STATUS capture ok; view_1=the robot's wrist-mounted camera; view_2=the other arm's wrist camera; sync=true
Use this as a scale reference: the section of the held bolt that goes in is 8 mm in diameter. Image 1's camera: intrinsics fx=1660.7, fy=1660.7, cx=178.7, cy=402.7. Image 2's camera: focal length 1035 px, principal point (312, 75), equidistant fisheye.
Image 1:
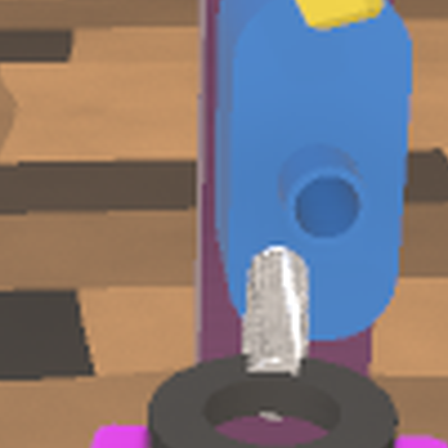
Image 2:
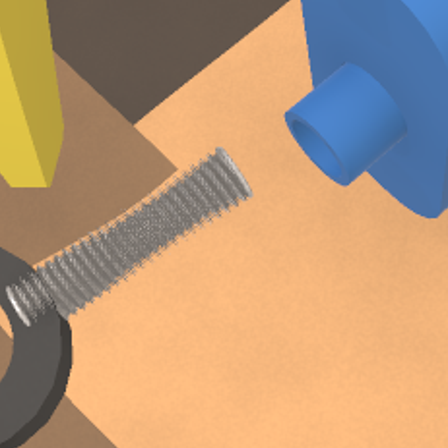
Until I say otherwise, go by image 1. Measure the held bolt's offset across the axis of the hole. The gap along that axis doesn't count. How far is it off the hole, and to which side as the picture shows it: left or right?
9.0 mm to the left
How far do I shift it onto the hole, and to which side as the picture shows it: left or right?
9.0 mm to the right
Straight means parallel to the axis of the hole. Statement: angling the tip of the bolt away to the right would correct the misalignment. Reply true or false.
false
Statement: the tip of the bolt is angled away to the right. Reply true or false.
true
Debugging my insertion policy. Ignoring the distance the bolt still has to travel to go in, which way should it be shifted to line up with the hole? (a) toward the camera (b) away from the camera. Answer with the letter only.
a
